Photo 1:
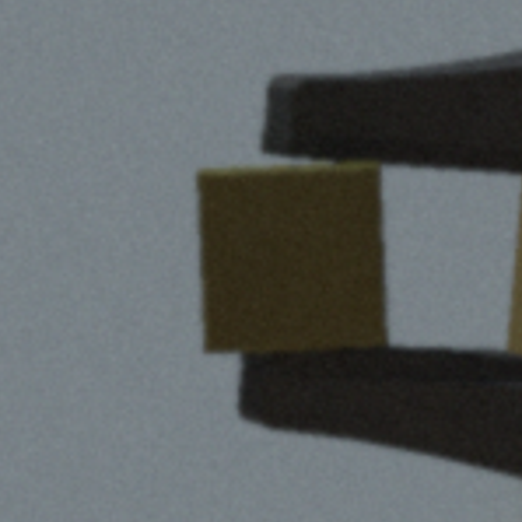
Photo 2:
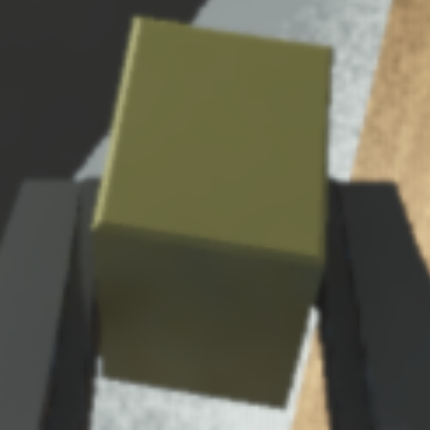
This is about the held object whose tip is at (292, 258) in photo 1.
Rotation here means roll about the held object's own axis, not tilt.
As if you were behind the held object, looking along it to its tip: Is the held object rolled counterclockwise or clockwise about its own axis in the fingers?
clockwise
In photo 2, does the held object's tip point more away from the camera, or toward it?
away
